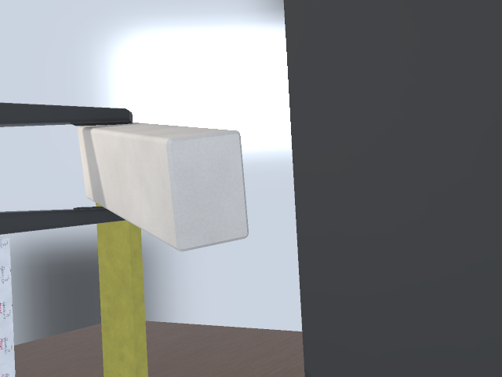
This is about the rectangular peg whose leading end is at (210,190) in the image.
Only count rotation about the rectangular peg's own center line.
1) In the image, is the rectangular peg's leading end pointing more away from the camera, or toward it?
Toward
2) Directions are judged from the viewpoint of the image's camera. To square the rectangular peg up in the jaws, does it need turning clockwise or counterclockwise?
Clockwise
